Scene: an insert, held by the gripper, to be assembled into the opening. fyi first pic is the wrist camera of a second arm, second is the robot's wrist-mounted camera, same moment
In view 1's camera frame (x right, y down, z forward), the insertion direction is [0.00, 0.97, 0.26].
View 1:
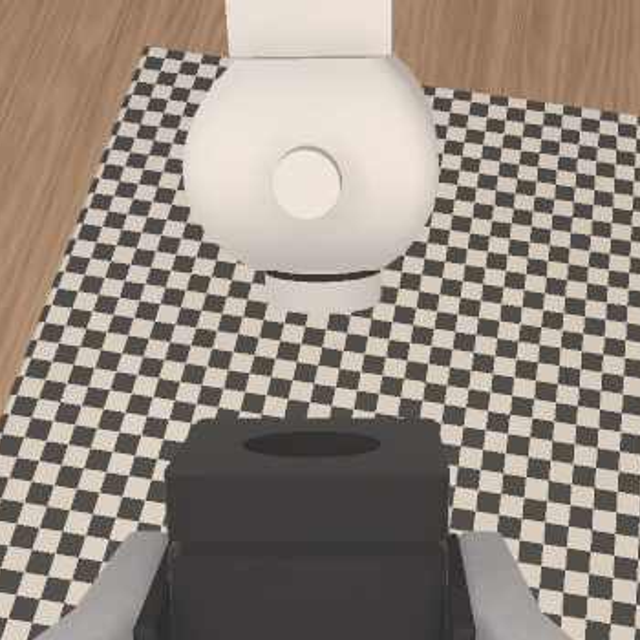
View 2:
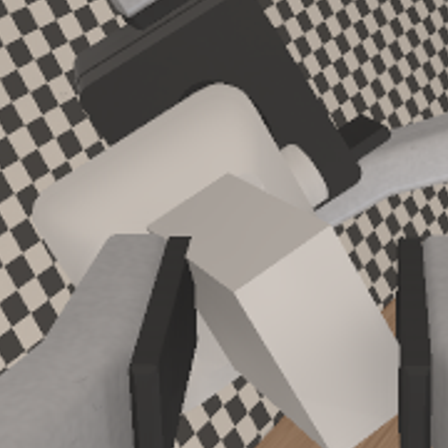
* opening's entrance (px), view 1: (312, 443)
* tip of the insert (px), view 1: (323, 301)
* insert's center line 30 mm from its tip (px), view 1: (313, 31)
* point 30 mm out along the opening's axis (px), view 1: (308, 167)
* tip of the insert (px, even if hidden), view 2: (152, 215)
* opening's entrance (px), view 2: (225, 137)
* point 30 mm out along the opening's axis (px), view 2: (264, 206)
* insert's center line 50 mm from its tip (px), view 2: (318, 333)
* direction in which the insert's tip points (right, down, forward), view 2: [-0.43, -0.13, 0.89]
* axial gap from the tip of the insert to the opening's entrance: 0.015 m
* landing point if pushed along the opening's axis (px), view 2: (141, 181)
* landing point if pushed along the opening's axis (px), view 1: (325, 419)
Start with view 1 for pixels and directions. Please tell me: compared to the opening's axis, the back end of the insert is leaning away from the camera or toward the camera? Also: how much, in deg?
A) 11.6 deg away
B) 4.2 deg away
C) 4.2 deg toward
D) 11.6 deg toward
D
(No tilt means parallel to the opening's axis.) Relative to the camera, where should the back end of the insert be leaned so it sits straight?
Away from the camera
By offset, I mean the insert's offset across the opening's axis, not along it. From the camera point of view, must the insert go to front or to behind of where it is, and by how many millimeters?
To front, 11 mm
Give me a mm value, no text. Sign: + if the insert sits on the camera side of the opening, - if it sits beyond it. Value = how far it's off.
-11
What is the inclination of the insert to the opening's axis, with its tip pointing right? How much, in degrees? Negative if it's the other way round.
1.6
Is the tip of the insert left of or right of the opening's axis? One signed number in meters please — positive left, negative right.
-0.002
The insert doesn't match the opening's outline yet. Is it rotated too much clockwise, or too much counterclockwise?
It's rotated too much clockwise.
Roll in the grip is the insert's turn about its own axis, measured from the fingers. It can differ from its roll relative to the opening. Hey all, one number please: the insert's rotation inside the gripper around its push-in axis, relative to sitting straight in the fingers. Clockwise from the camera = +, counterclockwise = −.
-29.9°
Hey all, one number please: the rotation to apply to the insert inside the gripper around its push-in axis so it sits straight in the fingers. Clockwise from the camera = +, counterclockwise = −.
29.9°
